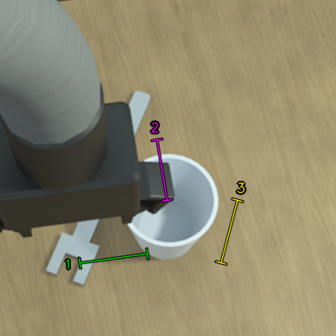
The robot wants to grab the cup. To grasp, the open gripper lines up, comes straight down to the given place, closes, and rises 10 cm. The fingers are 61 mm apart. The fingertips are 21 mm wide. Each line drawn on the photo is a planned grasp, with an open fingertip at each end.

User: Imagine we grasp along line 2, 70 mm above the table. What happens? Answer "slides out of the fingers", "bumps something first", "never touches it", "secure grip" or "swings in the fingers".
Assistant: secure grip
